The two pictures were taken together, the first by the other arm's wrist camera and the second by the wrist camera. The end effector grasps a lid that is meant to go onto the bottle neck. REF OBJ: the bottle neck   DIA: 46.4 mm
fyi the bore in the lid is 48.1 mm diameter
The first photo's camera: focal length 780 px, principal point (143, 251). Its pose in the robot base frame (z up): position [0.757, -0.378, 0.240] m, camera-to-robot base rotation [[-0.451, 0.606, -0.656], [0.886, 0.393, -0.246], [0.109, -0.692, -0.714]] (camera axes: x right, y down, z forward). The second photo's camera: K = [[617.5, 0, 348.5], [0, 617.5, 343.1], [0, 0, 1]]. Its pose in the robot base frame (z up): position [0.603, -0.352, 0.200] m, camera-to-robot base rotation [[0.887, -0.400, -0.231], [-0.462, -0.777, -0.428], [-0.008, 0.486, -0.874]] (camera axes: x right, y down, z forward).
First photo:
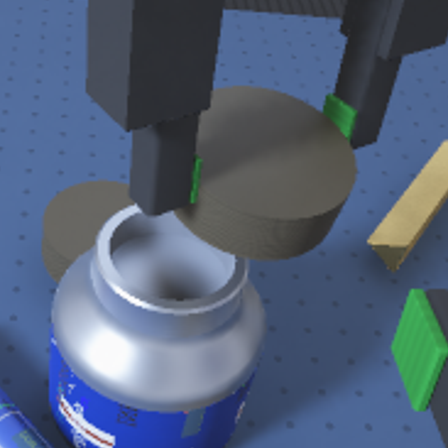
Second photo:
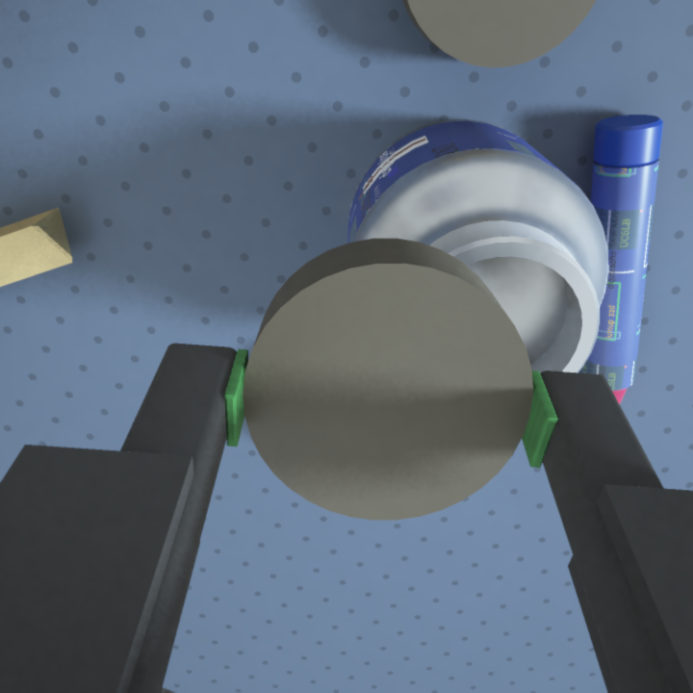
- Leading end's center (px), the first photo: (249, 191)
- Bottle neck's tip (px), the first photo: (172, 251)
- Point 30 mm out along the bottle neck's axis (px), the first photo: (187, 174)
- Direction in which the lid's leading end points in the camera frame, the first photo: [-0.16, 0.62, 0.77]
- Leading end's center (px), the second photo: (382, 361)
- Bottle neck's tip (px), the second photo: (497, 334)
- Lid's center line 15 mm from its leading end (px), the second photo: (386, 394)
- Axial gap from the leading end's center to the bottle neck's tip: 13 mm
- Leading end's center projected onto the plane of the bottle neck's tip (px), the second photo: (380, 333)
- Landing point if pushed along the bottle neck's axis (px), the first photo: (240, 221)

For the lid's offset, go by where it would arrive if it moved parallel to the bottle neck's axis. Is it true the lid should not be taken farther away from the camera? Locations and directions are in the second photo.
No

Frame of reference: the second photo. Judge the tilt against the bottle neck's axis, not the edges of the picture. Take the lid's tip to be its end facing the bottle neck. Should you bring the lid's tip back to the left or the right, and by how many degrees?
The right, 2°

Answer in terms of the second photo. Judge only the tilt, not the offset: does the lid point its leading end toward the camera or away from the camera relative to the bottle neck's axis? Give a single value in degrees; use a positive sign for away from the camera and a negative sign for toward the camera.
+6

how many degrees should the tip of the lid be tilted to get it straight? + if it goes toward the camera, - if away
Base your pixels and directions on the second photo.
+6°

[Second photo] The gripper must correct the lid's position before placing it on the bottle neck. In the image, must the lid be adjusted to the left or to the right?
To the right

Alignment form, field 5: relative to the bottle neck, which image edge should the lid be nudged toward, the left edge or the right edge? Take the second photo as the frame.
Right edge

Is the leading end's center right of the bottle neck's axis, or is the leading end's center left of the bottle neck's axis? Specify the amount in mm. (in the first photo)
Right, 18 mm

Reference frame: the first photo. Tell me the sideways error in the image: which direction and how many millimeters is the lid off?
Right, 18 mm
